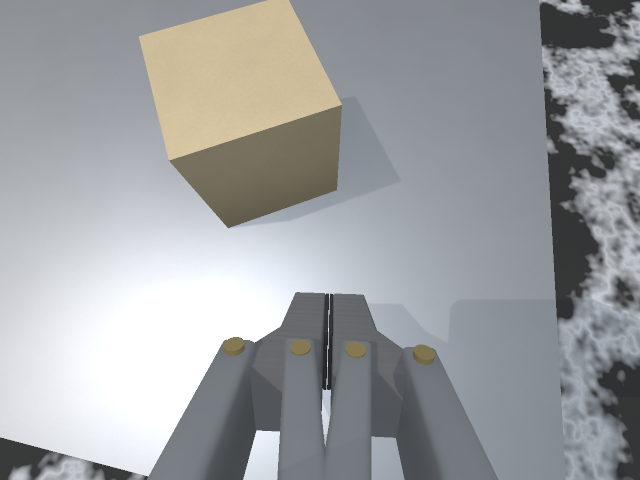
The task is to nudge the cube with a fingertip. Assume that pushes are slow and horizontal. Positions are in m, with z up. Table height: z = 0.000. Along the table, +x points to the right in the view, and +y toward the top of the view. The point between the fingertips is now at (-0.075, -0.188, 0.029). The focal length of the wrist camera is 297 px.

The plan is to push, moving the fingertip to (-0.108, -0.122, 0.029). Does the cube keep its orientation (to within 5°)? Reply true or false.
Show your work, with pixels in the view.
The push goes from (328, 320) to (245, 150).
In the view, it goes mostly up.
The center of mass is at (253, 125).
The push's line passes left of the center of mass.
Pushing up, left of the center of mass, turns it clockwise.
Answer: false
